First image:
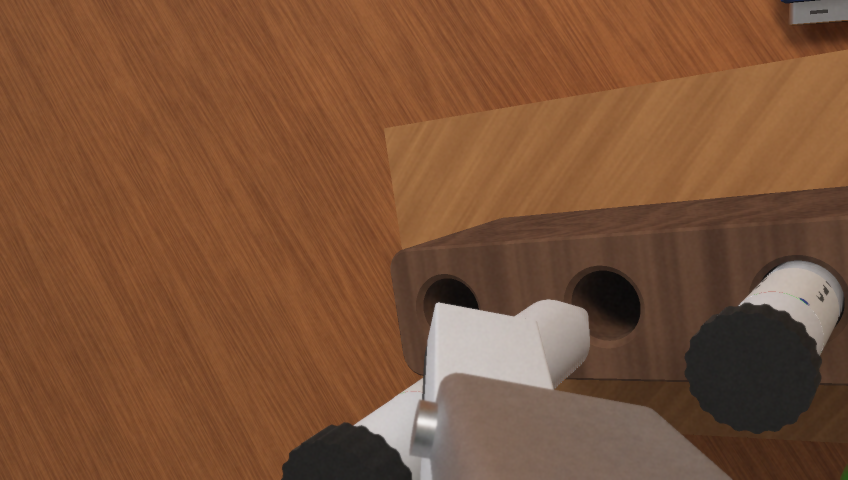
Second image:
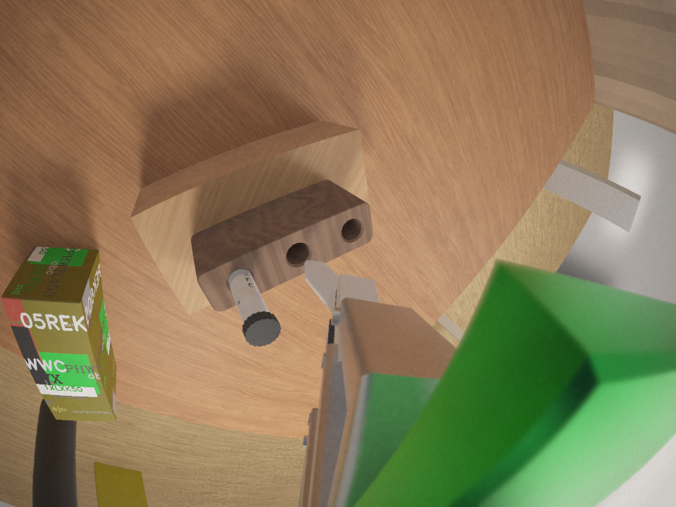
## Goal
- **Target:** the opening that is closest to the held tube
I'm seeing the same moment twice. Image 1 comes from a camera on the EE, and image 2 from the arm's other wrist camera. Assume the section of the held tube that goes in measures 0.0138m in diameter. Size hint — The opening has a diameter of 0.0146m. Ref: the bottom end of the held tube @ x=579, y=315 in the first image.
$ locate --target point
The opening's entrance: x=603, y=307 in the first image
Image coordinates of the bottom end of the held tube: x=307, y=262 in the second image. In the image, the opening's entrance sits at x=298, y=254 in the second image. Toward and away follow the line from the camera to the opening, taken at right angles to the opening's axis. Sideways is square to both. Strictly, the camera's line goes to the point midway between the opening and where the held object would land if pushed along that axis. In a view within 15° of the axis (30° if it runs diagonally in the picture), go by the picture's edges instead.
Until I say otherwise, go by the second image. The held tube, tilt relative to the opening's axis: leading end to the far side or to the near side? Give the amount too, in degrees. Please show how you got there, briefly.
If it were straight, the held tube would be seen about 40° from end-on
It's seen about 37° from end-on
Its tail end leans 40 - 37 = 3° to the near side, so its leading end points to the far side
Final answer: 3° to the far side

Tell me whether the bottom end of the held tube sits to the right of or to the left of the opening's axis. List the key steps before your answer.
Leading end at x=307, y=262, opening at x=298, y=254
Gap along the axis ≈ 9.5 mm
Pushed straight in, it lands at x=300, y=254
Its miss has a component of 1.5 px right
Scale that way ≈ 1.74 px/mm
Offset = 1.5 / 1.74 = 0.9 mm
Final answer: right

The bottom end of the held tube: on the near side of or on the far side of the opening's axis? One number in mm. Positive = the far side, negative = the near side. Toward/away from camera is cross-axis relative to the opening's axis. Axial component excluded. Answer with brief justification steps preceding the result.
The second image: leading end at x=307, y=262, opening at x=298, y=254
The first image: leading end at x=579, y=315, opening at x=603, y=307
Let g be the gap along the axis, d the offset away from the second image's camera, and s the offset to the right in the second image
s ≈ 0.9 mm
In the second image it looks 6.5 mm out along the axis: 0.61 g + 0.79 d = 6.5
In the first image it looks -1.0 mm across the axis (down is positive): -0.98 d - 0.2 s = -1.0
Solving: g = 9.6 mm, d = 0.8 mm
Final answer: 0.8
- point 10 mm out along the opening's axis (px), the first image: x=584, y=319
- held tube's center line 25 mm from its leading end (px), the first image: x=523, y=360
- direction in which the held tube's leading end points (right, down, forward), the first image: [0.53, -0.23, 0.82]
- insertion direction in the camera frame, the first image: [0.53, -0.17, 0.83]
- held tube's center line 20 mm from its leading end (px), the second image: x=323, y=280
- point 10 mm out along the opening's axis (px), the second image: x=305, y=263
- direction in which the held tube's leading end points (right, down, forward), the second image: [-0.48, -0.42, 0.77]
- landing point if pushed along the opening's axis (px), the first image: x=597, y=304
